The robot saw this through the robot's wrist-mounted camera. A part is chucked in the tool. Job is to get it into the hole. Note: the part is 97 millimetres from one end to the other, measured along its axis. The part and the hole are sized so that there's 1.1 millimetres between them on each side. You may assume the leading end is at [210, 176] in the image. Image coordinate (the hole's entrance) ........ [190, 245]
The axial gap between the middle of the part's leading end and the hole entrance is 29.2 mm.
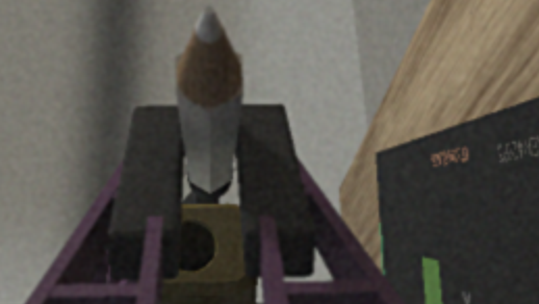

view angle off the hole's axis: 26 deg
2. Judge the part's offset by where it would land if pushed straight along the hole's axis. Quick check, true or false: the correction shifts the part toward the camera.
True
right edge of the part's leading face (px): [228, 175]
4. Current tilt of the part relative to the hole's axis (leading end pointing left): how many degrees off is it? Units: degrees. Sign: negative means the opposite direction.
0
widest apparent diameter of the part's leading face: 38 px
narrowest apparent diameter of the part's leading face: 36 px
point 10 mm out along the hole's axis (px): [189, 225]
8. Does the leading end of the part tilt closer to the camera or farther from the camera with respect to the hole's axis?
farther
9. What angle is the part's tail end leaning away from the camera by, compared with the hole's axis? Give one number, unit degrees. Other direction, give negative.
-20
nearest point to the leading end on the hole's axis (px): [187, 183]
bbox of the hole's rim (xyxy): [166, 221, 215, 270]
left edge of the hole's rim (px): [166, 246]
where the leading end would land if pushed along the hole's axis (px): [210, 238]
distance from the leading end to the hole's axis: 5.2 mm
